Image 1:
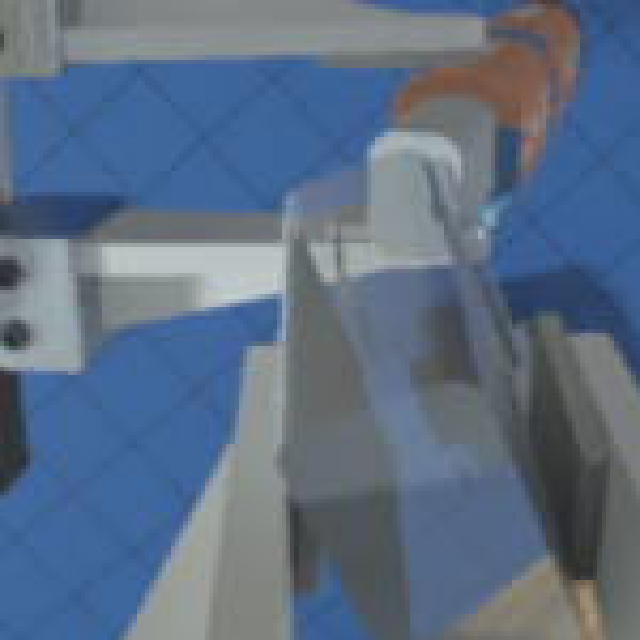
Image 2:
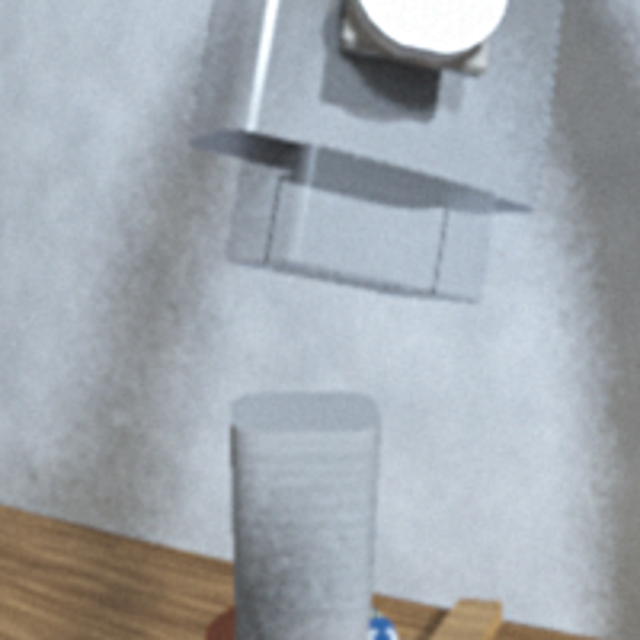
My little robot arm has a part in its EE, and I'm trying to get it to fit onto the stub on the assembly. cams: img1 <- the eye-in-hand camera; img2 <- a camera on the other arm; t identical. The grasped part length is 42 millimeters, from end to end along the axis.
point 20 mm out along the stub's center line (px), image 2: (304, 169)
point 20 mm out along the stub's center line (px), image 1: (363, 253)
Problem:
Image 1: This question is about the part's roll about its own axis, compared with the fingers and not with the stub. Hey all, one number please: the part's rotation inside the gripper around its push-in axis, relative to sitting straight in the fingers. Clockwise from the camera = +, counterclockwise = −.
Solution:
-20.2°
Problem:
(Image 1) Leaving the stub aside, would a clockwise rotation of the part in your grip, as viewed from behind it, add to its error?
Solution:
No
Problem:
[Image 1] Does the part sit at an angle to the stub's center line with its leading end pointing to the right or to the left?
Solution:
left
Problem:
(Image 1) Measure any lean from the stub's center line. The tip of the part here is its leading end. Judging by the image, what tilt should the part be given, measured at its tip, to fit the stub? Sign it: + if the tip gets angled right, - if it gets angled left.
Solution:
16.0°
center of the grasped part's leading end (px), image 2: (349, 282)
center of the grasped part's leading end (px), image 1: (403, 265)
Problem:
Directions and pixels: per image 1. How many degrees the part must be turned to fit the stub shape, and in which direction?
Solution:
20.2° clockwise
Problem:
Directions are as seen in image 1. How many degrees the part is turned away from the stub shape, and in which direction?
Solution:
20.2° counterclockwise
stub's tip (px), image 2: (304, 411)
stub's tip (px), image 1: (413, 197)
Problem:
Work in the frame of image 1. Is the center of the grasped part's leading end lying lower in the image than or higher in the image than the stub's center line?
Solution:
lower
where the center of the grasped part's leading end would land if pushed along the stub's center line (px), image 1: (426, 234)
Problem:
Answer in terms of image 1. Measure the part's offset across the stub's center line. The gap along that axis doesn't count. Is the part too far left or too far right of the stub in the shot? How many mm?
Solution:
Right, 1 mm
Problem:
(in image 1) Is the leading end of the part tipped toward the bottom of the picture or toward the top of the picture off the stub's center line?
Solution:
up
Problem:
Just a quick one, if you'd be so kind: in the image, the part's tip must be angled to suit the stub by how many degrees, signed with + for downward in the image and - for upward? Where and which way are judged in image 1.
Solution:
+10.7°
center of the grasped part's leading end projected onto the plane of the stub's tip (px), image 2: (346, 404)
